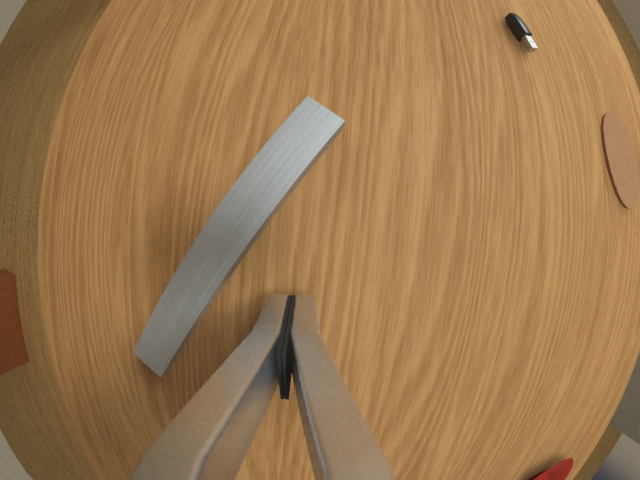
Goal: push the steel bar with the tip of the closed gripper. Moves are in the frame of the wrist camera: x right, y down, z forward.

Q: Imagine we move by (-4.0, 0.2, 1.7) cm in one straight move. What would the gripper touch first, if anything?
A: The table

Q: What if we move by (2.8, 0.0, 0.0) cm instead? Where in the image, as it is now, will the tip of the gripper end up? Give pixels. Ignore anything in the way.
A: (354, 314)

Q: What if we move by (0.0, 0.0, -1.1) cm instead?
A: (289, 322)

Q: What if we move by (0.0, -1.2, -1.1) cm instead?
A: (289, 294)
